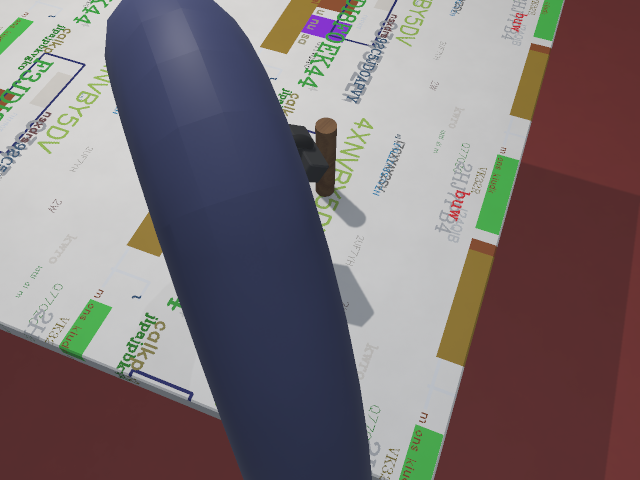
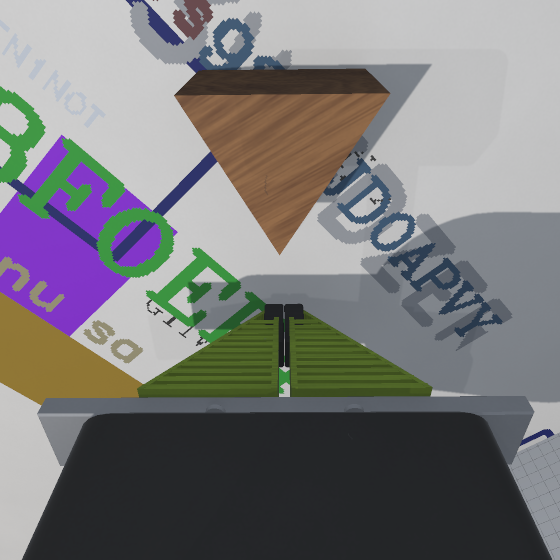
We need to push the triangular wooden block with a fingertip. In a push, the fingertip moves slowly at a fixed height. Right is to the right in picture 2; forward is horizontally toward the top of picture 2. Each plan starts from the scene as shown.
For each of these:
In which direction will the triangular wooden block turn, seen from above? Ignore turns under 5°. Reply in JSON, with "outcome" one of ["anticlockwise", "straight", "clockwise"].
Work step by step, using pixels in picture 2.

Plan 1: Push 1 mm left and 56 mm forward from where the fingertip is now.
Center of mass: (281, 134)
Path: (283, 316) to (282, 160)
The line of the push goes through the center of mass.
That leaves almost no lever to turn it.
Answer: {"outcome": "straight"}

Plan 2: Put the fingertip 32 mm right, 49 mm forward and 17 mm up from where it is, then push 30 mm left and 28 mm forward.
Center of mass: (281, 134)
Path: (406, 209) to (294, 95)
Looking along the push, its line passes 11 mm right of the center of mass.
Pushing on the right turns it counterclockwise.
Answer: {"outcome": "anticlockwise"}

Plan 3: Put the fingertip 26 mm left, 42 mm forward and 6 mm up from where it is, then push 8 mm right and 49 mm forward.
Center of mass: (281, 134)
Path: (196, 214) to (209, 22)
Looking along the push, its line passes 21 mm left of the center of mass.
Pushing on the left turns it clockwise.
Answer: {"outcome": "clockwise"}
